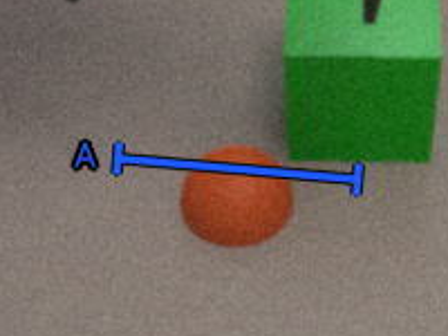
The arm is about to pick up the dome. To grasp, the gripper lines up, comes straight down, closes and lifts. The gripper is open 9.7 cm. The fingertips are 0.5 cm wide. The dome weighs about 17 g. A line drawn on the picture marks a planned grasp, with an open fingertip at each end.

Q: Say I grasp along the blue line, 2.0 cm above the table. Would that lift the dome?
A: No
